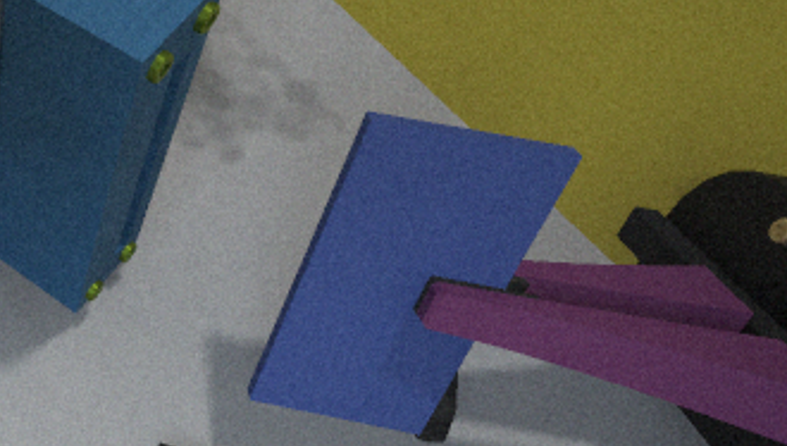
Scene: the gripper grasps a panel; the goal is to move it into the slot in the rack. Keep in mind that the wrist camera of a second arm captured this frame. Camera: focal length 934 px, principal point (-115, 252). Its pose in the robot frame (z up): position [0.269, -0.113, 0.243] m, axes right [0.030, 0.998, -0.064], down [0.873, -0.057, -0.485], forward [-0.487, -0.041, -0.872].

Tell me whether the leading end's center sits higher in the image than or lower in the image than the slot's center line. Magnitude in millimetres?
0.2 mm lower

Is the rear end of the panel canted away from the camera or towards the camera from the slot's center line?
away

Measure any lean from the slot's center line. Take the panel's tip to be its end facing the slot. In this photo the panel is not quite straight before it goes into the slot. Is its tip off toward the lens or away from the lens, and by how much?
Toward the lens, 21.3°
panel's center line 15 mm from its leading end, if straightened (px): (372, 312)

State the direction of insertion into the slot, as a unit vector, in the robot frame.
[-0.69, -0.72, 0.00]

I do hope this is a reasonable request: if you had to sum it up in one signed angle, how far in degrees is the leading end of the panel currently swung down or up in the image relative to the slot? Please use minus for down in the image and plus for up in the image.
-21.6°

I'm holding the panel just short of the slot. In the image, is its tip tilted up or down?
Down
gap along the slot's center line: 36.5 mm
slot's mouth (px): (146, 168)
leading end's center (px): (302, 268)
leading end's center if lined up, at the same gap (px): (303, 267)
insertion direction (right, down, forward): [-0.74, -0.56, 0.37]

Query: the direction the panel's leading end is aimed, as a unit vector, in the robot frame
[-0.24, -0.97, 0.07]

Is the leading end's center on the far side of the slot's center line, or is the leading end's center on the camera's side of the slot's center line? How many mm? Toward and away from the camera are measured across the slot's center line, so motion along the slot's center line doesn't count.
Unclear from this view: somewhere between 7.0 mm to the camera's side and 4.0 mm to the far side. I'd look again from closer, or from another side.
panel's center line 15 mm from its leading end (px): (379, 283)
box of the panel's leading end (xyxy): [246, 110, 371, 399]

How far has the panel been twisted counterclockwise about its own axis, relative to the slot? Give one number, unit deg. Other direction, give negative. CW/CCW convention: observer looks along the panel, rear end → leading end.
-30.4
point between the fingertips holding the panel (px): (417, 286)
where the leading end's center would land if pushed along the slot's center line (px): (148, 170)
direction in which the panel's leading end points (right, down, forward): [-0.98, -0.19, 0.09]

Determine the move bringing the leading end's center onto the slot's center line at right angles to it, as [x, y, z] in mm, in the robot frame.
[0.7, -0.7, 2.0]
